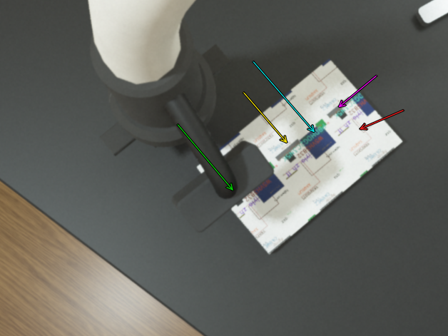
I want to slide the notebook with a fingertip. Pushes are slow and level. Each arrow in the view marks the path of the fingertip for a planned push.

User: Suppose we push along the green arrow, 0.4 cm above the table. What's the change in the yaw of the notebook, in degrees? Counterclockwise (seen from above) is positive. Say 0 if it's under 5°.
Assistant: 21
